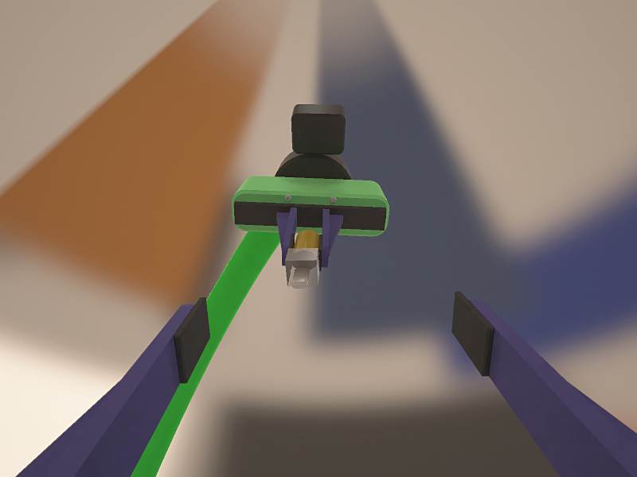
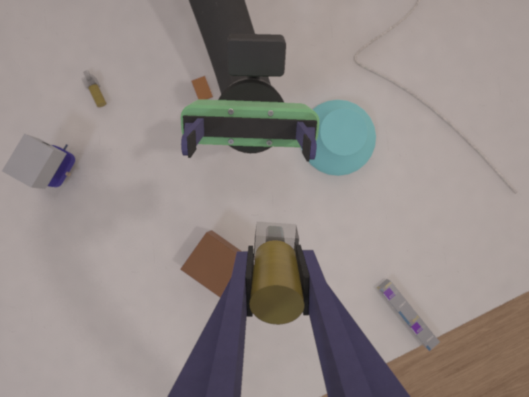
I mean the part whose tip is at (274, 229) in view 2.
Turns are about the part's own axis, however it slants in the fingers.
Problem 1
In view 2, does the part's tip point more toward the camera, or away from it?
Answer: Away
